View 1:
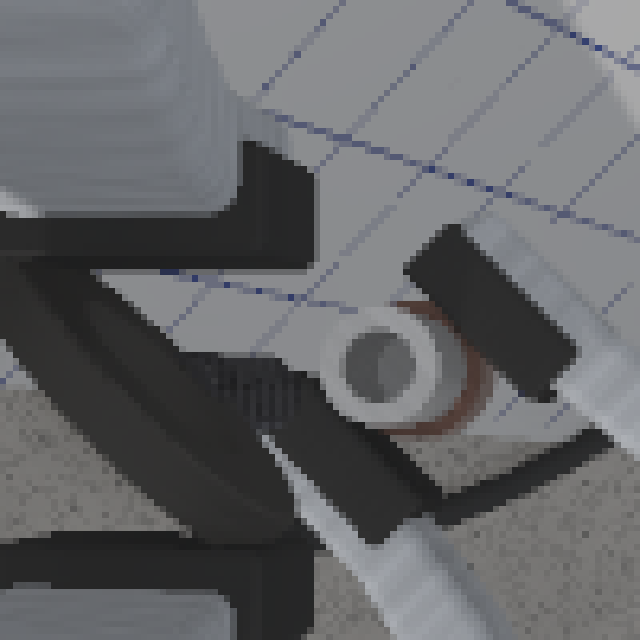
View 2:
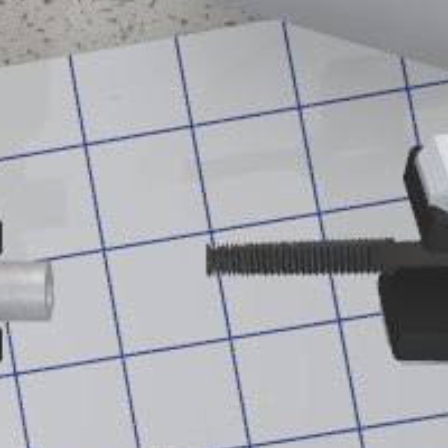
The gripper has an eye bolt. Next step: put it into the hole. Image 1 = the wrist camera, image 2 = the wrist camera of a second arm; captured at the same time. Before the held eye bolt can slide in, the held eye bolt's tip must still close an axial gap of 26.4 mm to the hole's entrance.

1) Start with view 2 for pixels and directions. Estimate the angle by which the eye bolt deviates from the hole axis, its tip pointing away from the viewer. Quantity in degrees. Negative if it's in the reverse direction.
0
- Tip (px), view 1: (265, 393)
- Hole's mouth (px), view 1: (378, 366)
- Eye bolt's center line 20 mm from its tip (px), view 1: (205, 395)
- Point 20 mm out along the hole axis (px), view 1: (339, 361)
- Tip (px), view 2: (206, 260)
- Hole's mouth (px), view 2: (49, 291)
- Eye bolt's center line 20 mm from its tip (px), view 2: (336, 257)
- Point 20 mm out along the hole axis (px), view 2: (167, 291)
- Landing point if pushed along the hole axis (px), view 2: (50, 261)
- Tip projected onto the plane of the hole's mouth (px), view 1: (325, 395)
